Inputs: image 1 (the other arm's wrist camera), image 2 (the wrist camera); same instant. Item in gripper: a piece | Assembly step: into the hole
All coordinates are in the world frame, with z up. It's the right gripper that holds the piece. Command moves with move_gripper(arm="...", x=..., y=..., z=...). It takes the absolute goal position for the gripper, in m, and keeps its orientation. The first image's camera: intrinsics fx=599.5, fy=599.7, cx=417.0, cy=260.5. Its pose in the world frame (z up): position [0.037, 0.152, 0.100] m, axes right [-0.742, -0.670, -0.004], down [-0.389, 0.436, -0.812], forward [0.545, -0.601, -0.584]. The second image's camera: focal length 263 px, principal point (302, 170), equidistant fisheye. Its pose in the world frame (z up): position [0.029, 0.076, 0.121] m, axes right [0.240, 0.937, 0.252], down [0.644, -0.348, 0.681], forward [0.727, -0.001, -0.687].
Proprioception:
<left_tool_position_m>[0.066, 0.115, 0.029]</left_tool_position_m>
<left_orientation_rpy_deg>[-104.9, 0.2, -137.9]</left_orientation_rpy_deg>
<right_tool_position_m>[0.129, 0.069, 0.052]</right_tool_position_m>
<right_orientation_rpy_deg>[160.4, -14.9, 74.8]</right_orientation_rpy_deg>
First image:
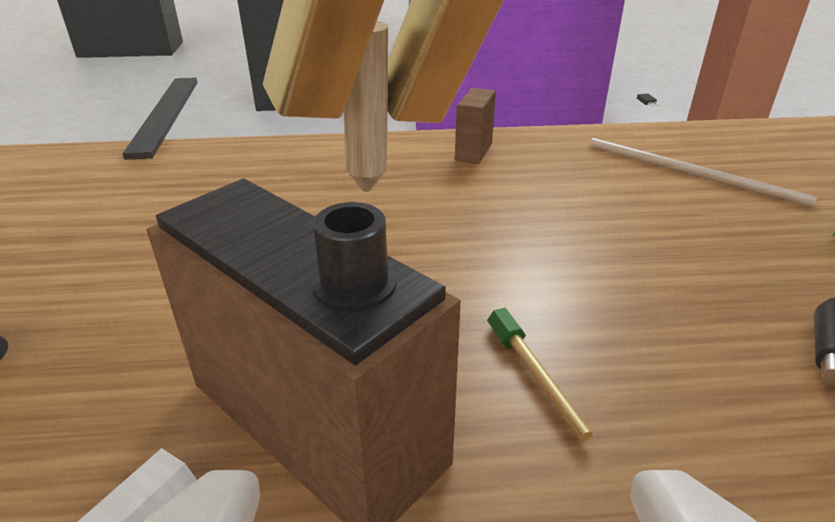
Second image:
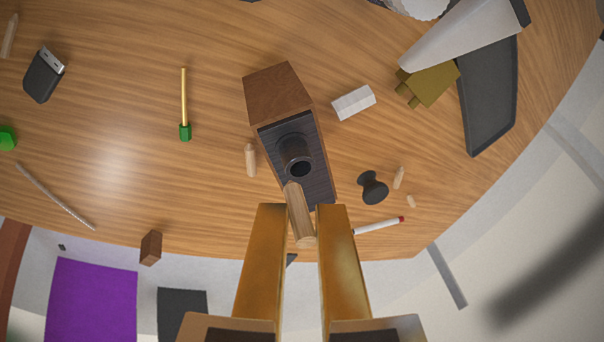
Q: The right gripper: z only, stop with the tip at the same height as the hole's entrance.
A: move_gripper(arm="right", x=0.129, y=0.069, z=0.048)
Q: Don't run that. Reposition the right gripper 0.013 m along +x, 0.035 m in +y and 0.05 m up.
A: move_gripper(arm="right", x=0.142, y=0.104, z=0.102)
